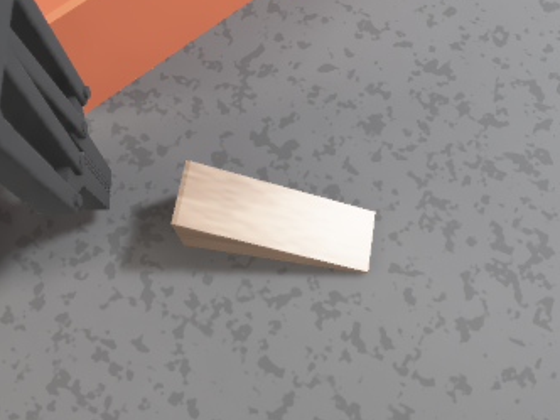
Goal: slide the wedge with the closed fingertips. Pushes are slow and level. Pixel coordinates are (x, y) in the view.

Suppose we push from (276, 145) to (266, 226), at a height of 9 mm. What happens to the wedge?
It slides, and turns clockwise by about 25° (seen from above).

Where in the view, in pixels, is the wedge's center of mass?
(254, 218)
